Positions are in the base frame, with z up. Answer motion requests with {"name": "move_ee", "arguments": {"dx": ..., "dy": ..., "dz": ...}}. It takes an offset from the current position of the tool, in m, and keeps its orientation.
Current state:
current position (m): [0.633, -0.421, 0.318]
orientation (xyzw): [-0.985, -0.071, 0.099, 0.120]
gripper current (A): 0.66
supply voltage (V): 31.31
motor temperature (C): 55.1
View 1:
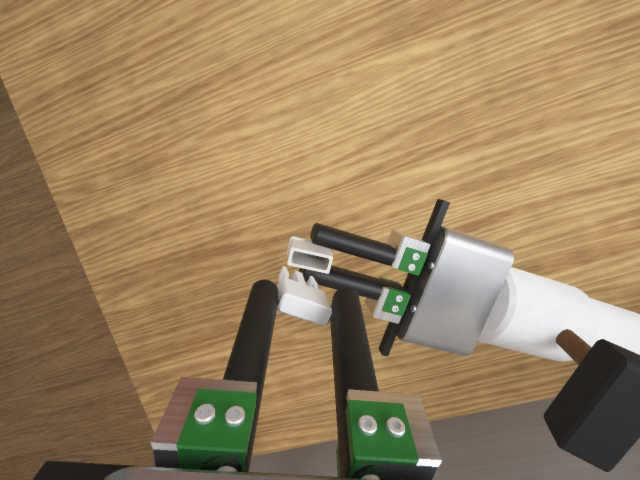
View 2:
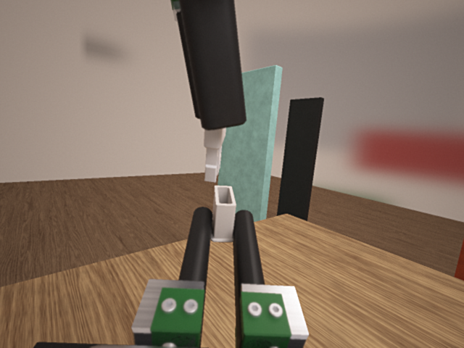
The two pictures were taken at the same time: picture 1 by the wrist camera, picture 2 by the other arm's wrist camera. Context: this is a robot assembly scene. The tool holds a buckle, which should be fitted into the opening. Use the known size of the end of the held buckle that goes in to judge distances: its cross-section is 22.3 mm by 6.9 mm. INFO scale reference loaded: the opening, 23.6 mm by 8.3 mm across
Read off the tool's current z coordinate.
0.318
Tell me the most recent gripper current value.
0.66 A
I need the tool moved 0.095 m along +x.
{"name": "move_ee", "arguments": {"dx": 0.095, "dy": 0.000, "dz": 0.000}}
